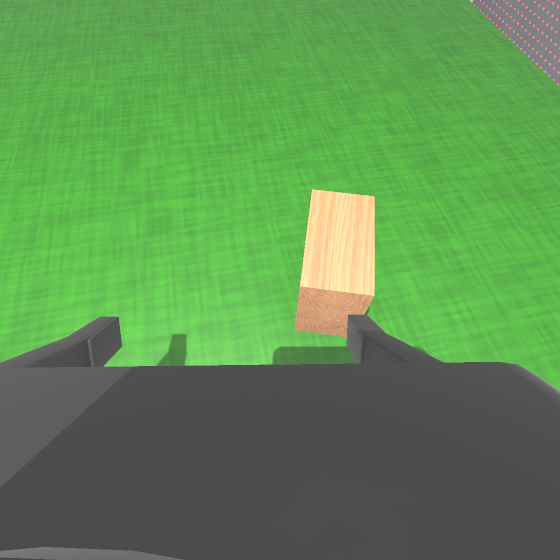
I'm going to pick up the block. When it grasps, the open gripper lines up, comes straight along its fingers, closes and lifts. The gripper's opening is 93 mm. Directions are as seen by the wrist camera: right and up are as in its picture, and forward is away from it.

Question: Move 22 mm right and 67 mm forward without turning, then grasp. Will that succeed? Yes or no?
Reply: No
